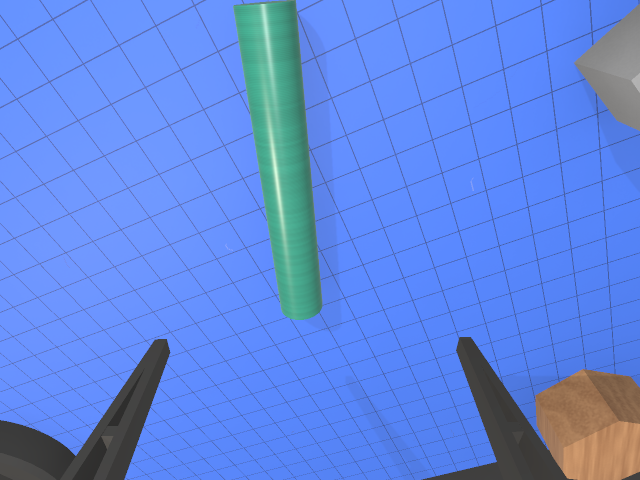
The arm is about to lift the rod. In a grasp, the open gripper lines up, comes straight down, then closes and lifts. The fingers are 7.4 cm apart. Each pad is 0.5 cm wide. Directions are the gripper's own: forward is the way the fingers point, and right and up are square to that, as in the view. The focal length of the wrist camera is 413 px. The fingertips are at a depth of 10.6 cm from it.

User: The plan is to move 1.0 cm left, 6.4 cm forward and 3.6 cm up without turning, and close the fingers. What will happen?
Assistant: It's held firmly, and lifts cleanly.

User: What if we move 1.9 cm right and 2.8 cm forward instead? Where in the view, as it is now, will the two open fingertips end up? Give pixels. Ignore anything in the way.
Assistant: [254, 279] and [490, 278]

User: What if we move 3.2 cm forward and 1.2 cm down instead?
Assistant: [203, 299] and [422, 298]

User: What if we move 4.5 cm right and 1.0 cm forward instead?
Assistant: [342, 317] and [607, 316]

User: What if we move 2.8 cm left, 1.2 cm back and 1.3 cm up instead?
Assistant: [6, 344] and [356, 341]

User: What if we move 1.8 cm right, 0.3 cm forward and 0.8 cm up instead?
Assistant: [240, 314] and [531, 312]

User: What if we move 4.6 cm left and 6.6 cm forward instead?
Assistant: [100, 220] and [291, 219]

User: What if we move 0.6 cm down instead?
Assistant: [172, 362] and [453, 359]

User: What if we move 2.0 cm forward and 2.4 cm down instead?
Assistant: [200, 353] and [426, 351]
